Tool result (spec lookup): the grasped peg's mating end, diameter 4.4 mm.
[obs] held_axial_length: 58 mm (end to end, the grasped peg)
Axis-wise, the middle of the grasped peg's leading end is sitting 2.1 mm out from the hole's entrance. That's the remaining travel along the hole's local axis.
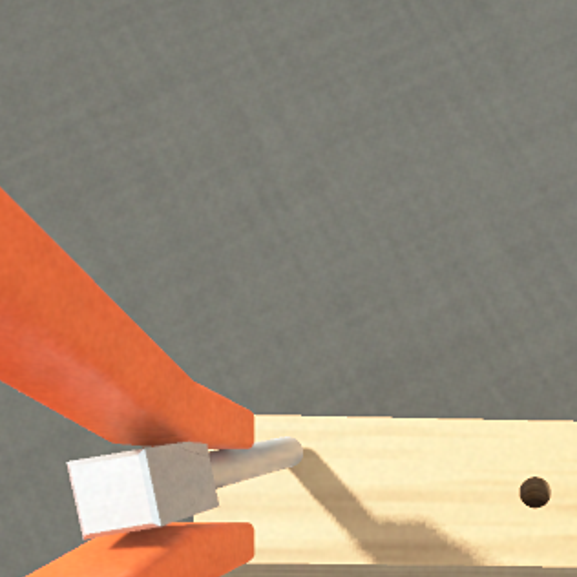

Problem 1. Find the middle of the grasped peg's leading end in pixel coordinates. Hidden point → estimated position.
[288, 451]

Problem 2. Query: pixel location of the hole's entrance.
[535, 492]

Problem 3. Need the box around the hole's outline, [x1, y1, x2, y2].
[519, 476, 551, 508]

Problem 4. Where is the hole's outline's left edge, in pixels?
[519, 492]

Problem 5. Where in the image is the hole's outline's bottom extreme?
[535, 508]

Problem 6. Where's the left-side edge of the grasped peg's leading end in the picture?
[277, 451]

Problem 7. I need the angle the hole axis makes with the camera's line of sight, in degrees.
12 degrees

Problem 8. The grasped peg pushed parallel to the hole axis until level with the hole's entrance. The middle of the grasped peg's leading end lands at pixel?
[291, 455]

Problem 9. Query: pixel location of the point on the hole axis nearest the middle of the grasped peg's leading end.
[535, 489]

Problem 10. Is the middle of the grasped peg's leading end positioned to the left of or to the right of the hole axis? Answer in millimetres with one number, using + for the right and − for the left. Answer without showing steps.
-35.5

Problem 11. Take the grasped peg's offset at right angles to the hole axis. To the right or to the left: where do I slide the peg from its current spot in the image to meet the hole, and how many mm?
To the right, 35.5 mm

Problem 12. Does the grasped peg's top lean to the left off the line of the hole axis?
Yes

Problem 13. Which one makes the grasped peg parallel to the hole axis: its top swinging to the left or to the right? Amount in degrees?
Right, 4 degrees

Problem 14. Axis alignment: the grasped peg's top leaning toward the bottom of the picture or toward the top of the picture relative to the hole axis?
Down

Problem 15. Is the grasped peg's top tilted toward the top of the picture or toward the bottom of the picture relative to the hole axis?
Down

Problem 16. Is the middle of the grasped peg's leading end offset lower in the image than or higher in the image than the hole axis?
Higher

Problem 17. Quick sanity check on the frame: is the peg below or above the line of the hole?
Above

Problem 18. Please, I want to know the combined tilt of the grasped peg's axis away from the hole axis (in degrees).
19 degrees
